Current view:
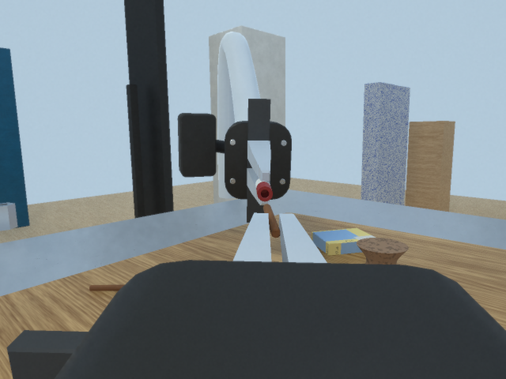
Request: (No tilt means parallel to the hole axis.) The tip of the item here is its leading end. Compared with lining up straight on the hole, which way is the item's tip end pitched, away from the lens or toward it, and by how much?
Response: Toward the lens, 3°
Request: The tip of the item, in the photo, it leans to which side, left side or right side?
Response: left
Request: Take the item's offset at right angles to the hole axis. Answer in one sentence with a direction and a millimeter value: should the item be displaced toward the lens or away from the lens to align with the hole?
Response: It should be displaced 4 mm toward the lens.
